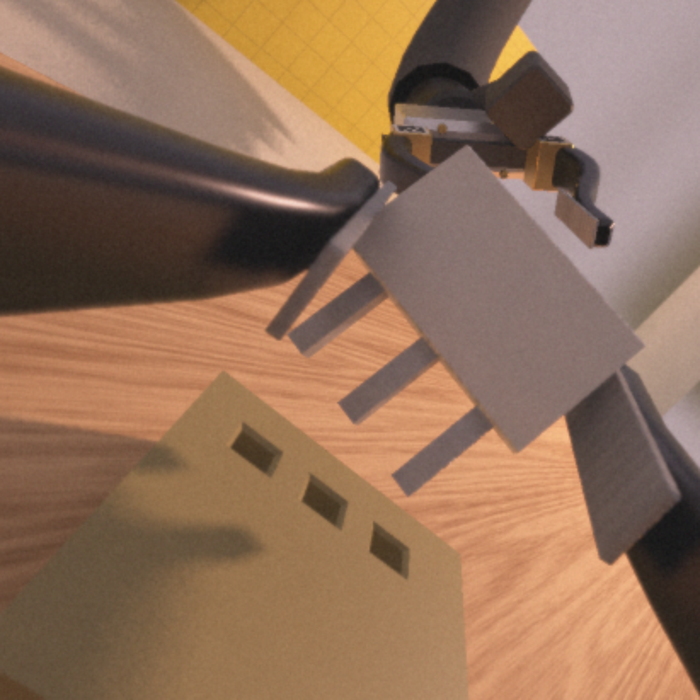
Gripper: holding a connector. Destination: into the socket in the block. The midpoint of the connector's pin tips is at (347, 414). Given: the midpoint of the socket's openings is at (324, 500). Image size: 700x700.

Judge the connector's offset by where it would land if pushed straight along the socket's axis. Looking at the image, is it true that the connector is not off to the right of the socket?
Yes
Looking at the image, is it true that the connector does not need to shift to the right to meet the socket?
No
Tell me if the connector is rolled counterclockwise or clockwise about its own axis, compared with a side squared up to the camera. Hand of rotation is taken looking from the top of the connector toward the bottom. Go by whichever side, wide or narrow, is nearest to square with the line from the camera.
clockwise
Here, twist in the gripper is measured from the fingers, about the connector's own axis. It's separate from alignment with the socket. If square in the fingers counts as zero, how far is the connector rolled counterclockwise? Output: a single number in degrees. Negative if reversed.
-21
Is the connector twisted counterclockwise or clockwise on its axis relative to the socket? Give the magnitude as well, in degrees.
clockwise, 24°
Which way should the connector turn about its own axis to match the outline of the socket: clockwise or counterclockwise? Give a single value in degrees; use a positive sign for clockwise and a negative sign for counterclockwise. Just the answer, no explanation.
-24
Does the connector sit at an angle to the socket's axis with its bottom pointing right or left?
left
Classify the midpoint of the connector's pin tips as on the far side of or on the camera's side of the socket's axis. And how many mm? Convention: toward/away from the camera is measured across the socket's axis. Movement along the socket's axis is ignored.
camera's side, 1.1 mm
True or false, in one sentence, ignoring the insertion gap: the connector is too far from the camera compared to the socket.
False, it is not too far from the camera.
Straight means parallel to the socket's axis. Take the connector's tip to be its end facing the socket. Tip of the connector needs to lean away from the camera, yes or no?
Yes
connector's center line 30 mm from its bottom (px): (517, 280)
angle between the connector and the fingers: 109°
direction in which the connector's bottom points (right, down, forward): [-0.78, 0.61, -0.15]
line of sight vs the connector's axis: 83°
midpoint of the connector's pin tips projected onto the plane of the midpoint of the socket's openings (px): (291, 474)
